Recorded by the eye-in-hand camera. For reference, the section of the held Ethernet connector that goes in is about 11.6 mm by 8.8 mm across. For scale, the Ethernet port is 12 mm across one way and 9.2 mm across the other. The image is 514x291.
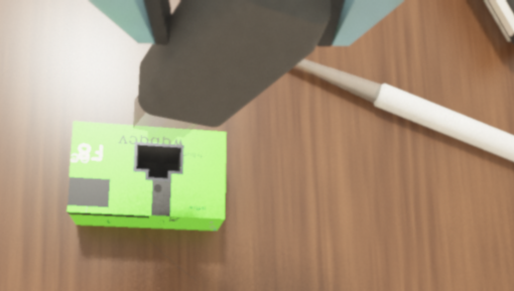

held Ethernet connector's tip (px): x=159, y=119
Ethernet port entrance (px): x=158, y=158
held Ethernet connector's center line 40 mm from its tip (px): x=239, y=31
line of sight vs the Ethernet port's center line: 18°
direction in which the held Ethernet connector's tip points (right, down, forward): [-0.45, 0.14, 0.88]
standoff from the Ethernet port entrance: 29.3 mm
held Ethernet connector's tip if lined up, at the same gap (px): x=160, y=115
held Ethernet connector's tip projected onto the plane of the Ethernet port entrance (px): x=157, y=161
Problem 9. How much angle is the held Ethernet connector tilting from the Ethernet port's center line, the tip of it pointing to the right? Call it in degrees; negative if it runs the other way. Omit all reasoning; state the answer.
-17
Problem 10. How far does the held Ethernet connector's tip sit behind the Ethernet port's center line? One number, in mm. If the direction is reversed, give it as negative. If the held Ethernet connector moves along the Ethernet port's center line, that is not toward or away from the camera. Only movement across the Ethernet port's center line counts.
-0.8
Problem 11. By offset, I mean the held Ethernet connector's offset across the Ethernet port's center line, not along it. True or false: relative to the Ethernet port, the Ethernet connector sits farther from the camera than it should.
False
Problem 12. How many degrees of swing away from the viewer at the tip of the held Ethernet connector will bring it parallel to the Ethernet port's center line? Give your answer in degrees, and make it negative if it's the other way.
-1
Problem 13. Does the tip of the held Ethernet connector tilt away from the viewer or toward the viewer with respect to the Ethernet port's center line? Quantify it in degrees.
away, 1°
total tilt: 17°
